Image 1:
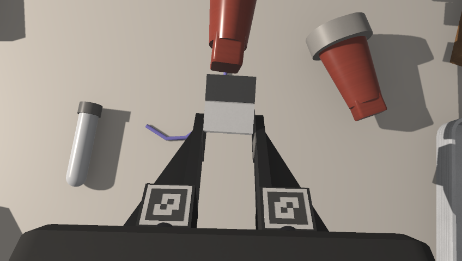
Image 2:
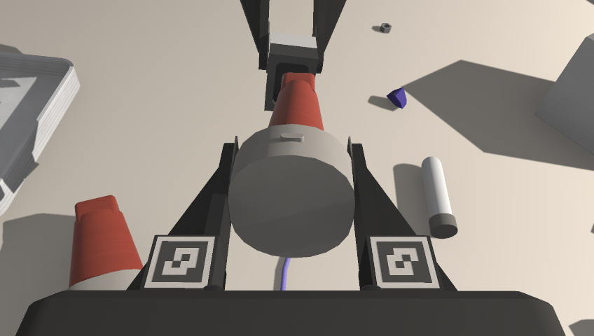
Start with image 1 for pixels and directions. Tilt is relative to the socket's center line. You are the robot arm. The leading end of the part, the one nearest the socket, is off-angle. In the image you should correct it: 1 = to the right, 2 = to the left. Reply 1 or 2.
1

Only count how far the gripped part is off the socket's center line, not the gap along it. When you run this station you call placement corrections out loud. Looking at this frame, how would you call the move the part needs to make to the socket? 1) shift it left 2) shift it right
2

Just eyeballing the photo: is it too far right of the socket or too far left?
It's too far left.

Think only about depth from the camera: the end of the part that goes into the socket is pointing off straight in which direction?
Toward the camera

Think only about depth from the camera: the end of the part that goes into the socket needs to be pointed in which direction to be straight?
Away from the camera
